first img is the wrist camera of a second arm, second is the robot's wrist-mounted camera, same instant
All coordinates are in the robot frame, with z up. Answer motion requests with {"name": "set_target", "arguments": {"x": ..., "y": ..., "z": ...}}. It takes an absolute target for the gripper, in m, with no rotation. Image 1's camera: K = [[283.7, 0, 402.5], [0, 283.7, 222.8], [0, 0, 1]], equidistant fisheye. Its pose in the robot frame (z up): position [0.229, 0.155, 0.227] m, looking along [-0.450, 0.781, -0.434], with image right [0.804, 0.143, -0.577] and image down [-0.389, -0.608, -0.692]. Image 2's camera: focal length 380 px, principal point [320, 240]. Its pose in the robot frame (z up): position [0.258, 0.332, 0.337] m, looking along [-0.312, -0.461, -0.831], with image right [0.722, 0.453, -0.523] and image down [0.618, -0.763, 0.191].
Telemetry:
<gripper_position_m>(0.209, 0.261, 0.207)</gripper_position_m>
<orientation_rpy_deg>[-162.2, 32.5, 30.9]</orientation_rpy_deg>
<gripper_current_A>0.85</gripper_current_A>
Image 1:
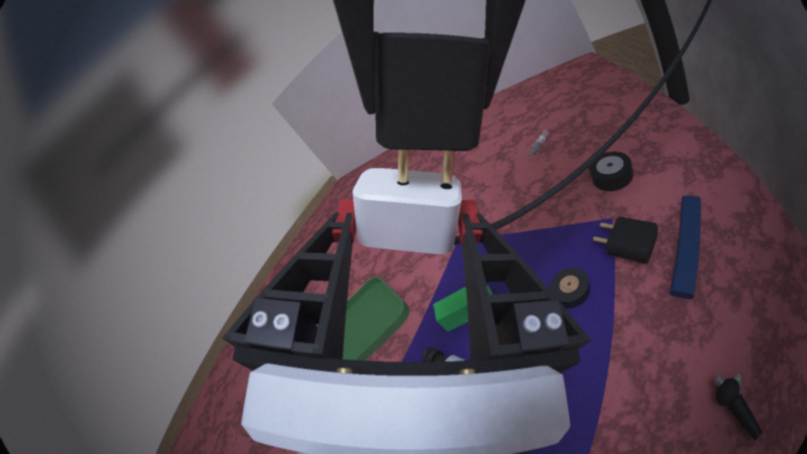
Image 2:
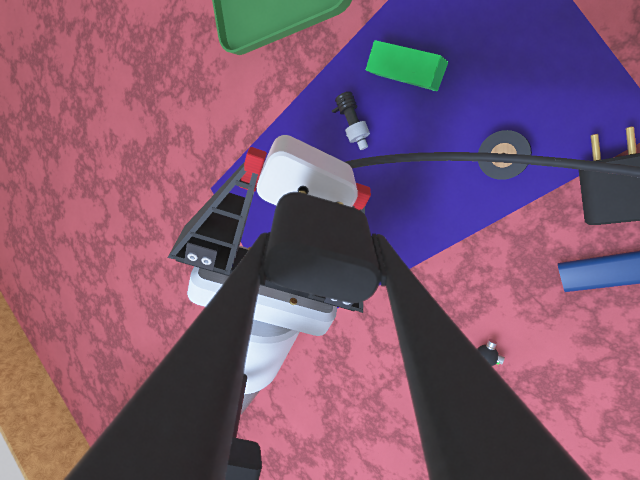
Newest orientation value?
[-162.2, 32.5, 30.9]

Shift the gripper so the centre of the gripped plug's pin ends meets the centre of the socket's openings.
{"name": "set_target", "arguments": {"x": 0.208, "y": 0.261, "z": 0.206}}
